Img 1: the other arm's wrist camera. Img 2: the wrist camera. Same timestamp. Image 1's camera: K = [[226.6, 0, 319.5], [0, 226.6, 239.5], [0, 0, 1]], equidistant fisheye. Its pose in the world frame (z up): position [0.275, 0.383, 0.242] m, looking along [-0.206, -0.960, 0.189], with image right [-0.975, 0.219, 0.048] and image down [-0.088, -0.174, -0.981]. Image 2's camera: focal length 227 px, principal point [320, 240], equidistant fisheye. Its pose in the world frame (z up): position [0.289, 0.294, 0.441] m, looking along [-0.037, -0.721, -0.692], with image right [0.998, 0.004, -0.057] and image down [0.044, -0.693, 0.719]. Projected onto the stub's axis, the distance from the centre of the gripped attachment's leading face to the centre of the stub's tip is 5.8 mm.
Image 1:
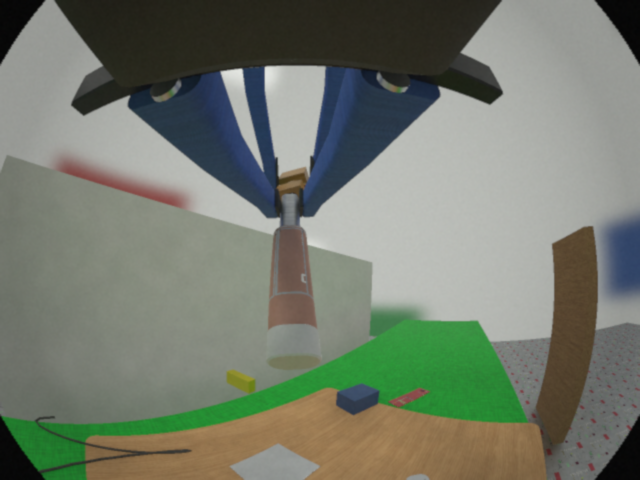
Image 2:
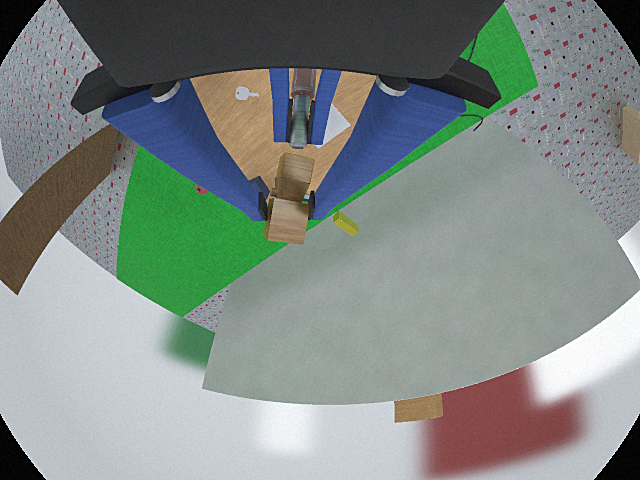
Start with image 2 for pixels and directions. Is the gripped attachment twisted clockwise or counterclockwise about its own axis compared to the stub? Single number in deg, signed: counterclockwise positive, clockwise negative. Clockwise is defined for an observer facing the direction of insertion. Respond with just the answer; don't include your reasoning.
-16
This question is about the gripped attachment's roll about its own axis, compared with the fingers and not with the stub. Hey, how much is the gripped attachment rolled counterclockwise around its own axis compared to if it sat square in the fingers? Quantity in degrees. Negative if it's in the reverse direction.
-14
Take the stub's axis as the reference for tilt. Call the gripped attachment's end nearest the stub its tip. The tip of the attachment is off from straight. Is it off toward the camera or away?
toward
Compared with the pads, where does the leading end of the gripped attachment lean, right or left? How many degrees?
Right, 11 deg
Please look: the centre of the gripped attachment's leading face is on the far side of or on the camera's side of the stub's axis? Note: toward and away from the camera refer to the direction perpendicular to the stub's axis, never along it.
Far side
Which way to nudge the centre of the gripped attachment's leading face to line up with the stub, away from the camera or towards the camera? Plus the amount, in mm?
Towards, 4 mm
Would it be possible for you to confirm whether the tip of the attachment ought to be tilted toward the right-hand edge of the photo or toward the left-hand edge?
It ought to be tilted toward the left-hand edge.
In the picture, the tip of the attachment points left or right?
right
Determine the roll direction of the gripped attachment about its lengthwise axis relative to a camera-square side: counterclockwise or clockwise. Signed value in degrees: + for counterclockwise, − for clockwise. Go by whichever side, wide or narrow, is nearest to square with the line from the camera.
-13
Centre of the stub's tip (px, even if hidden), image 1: [289, 197]
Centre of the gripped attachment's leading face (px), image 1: [289, 198]
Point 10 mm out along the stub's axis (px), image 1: [289, 191]
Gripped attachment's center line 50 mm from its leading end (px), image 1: [296, 181]
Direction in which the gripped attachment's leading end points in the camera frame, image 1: [0.00, 0.49, -0.87]
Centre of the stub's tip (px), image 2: [297, 147]
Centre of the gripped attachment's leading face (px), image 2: [297, 157]
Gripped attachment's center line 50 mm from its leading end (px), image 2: [283, 230]
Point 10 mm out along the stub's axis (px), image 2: [296, 161]
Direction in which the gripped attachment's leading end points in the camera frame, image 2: [0.17, -0.98, -0.10]
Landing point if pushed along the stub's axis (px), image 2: [297, 150]
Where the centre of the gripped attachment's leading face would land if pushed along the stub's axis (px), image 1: [289, 202]
